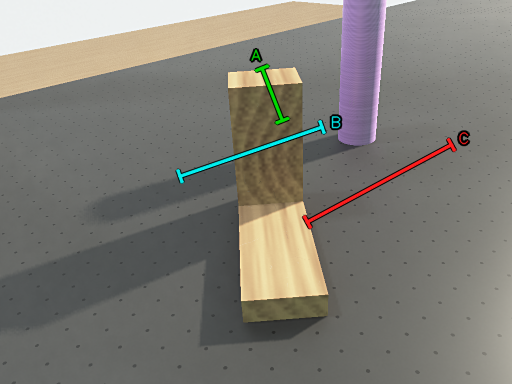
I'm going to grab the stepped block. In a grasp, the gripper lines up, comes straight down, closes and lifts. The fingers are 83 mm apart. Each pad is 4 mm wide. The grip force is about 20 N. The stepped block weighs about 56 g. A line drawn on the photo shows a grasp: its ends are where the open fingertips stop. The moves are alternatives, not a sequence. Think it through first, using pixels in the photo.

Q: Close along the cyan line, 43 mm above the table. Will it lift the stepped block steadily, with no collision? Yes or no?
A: Open fingertips: (180, 176) and (322, 127)
Way in: clear.
The fingers overlap it by 31 mm from their tips.
They meet a corner or a slope.
That's too steep for friction to hold.
Answer: No

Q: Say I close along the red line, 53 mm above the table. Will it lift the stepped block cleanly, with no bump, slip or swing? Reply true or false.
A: Open fingertips: (307, 222) and (451, 144)
Way in: clear.
Between the pads: nothing. They close 57 mm to the side of it.
Answer: false
